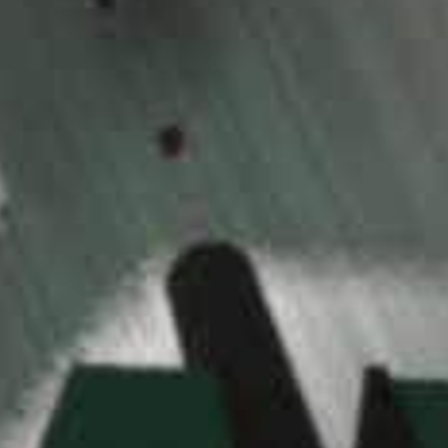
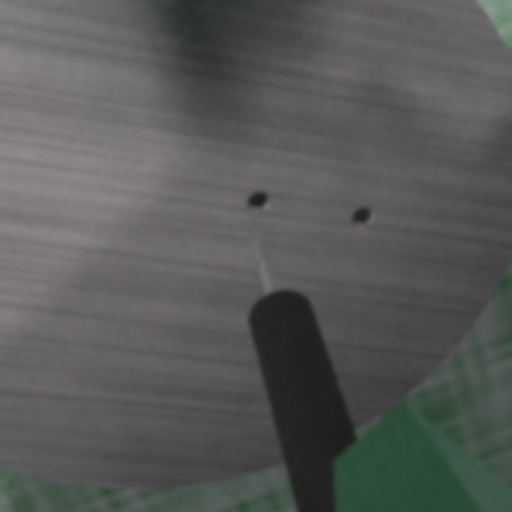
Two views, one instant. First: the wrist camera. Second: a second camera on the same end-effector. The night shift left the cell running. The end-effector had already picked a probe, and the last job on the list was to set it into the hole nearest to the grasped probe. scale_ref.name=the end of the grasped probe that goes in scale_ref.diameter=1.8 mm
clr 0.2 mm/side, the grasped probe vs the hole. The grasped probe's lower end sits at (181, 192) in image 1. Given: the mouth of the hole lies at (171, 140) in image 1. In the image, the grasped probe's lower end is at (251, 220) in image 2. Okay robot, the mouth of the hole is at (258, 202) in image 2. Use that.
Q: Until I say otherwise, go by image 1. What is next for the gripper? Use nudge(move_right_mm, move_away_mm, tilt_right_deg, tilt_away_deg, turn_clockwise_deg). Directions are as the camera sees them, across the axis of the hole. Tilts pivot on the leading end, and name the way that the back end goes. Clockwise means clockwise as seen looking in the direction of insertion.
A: nudge(0.2, -2.2, -2, 0, 0)
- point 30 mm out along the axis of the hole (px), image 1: (220, 341)
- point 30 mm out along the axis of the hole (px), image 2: (327, 397)
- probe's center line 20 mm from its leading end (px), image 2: (292, 354)
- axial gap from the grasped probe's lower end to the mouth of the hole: 4.9 mm
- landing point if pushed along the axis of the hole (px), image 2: (243, 195)
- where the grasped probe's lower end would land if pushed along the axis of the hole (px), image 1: (175, 166)

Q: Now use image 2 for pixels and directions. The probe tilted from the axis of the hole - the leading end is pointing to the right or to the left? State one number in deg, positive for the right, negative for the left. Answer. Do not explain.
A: +1
